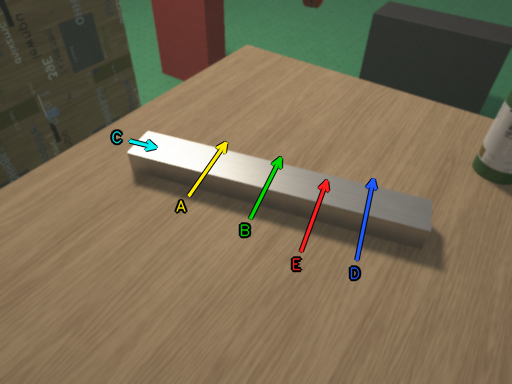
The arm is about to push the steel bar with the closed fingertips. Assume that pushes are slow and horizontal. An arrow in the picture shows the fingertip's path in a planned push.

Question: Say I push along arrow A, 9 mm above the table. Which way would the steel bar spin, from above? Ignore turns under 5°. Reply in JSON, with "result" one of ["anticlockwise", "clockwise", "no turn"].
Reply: {"result": "clockwise"}

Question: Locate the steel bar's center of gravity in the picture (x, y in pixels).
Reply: [270, 184]
